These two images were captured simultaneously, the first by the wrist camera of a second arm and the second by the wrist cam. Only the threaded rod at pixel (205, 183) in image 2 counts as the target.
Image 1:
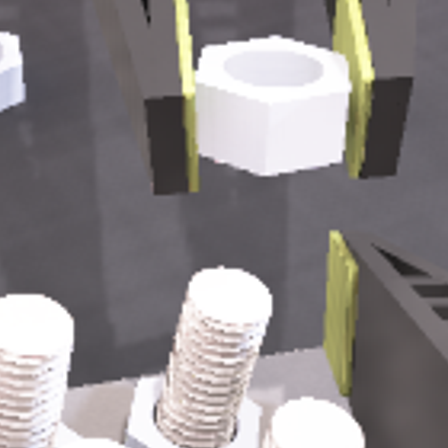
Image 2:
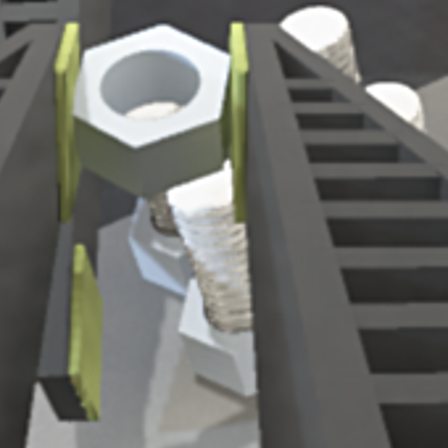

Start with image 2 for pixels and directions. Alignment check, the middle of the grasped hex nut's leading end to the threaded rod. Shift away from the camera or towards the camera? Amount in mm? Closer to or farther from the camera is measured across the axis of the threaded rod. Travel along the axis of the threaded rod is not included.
9 mm away

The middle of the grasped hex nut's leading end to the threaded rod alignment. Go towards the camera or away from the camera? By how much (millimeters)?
9 mm away

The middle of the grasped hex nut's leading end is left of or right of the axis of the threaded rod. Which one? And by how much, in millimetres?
4 mm left

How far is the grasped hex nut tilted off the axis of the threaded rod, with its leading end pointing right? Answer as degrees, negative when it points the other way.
-7

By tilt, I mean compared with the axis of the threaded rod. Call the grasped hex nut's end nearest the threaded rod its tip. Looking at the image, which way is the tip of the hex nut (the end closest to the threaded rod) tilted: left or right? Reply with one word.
left

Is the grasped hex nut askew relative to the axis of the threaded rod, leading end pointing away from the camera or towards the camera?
away

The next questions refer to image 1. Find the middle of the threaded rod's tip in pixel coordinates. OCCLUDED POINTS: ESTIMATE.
x=231, y=293

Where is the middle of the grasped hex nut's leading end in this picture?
x=268, y=140

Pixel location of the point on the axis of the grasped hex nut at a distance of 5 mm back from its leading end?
x=271, y=98

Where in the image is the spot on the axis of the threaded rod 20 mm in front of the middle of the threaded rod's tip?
x=272, y=146

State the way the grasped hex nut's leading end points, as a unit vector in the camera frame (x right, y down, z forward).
[-0.01, 0.83, 0.56]

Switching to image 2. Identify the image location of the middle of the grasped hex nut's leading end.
x=158, y=138

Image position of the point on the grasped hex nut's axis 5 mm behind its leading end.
x=153, y=106

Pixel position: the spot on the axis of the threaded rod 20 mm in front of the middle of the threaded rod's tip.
x=163, y=52

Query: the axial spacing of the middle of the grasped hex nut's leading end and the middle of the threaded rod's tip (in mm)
15

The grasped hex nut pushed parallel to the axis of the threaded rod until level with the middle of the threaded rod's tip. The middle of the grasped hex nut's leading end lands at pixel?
x=191, y=236

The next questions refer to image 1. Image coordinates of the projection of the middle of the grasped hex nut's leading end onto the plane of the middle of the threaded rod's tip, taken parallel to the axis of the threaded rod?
x=239, y=245
